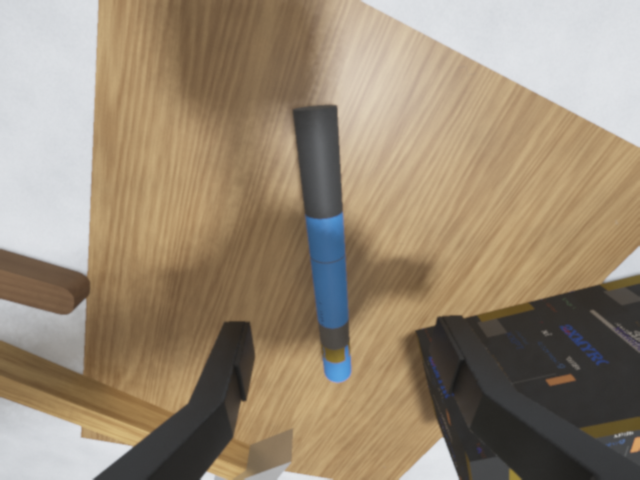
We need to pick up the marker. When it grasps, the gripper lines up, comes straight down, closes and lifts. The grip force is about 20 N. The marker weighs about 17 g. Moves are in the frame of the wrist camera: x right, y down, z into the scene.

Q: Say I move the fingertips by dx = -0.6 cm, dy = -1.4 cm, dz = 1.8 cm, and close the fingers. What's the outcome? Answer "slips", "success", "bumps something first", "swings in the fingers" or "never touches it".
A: never touches it

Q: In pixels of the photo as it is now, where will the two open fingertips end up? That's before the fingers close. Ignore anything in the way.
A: [249, 291] and [403, 287]

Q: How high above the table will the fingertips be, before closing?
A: 2.2 cm

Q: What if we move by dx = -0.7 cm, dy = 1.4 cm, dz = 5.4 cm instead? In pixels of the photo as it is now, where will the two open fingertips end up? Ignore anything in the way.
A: [261, 331] and [382, 327]

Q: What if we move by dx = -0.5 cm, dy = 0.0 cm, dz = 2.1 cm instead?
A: [252, 322] and [402, 318]
